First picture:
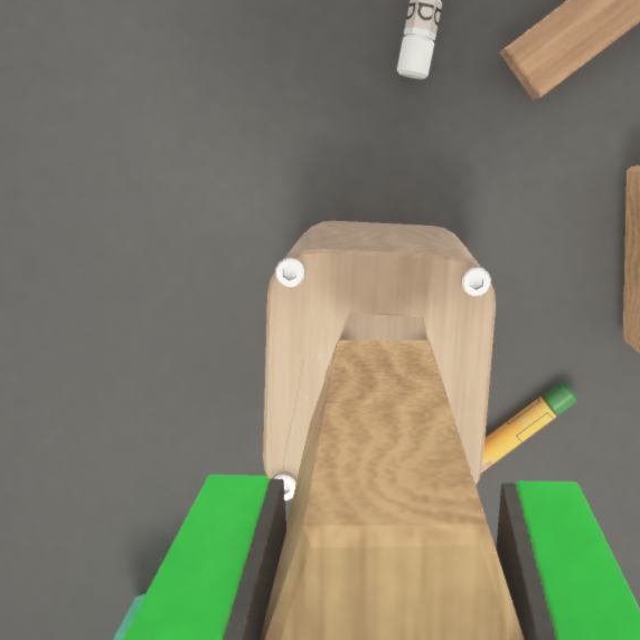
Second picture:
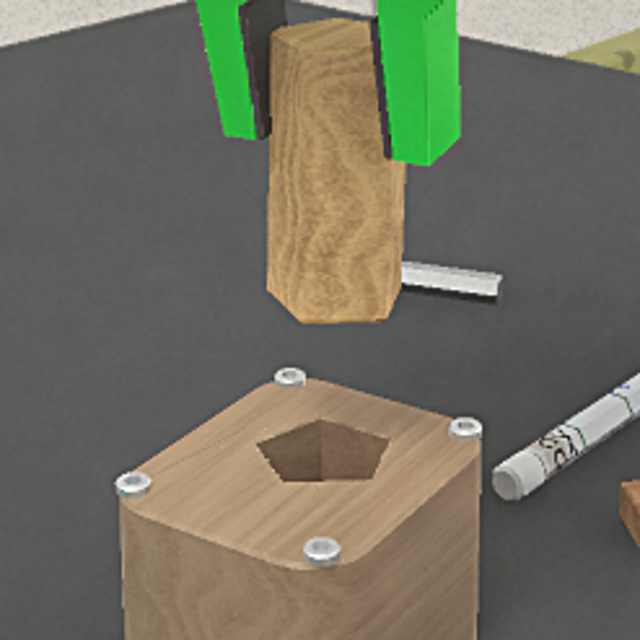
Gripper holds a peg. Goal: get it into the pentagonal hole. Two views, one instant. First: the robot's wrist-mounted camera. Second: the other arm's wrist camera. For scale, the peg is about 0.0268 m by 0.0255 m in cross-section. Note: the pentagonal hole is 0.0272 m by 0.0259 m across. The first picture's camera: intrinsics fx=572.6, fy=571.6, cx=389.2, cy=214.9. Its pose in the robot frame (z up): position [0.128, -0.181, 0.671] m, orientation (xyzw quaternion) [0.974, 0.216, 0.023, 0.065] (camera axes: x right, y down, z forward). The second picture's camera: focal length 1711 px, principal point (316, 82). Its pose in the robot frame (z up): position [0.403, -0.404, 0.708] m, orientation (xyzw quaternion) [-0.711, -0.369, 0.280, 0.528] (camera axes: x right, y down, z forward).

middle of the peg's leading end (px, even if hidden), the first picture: (383, 397)
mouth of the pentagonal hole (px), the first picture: (383, 362)
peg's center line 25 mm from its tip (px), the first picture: (386, 471)
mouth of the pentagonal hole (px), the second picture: (324, 450)
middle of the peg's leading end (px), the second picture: (336, 302)
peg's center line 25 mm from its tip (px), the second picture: (339, 182)
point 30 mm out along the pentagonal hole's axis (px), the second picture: (323, 312)
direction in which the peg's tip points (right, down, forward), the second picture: [-0.02, 0.96, 0.26]
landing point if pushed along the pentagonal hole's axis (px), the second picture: (337, 439)
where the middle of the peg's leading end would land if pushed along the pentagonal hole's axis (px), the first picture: (382, 340)
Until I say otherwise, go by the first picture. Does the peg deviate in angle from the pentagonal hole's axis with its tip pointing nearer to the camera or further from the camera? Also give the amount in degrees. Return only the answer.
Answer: 2° further
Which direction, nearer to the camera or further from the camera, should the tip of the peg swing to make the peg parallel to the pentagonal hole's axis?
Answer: nearer
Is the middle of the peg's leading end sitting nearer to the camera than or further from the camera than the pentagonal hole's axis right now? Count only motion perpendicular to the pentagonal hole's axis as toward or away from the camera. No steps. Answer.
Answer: nearer
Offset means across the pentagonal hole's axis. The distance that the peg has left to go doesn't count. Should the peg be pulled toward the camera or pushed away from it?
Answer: pushed
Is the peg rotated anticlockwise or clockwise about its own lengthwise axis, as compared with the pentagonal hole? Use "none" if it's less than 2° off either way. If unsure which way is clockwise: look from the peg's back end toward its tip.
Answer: anticlockwise
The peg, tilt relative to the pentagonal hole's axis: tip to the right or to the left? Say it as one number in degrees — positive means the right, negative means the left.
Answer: -1
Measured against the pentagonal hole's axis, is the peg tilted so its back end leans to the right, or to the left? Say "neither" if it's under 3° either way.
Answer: neither
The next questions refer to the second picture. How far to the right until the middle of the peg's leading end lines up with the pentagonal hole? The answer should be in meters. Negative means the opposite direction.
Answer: -0.003
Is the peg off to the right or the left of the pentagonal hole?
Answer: It's off to the right.
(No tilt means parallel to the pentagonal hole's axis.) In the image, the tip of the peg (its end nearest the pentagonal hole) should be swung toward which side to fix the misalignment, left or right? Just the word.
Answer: right
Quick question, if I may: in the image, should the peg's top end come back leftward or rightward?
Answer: It should come back 2° leftward.
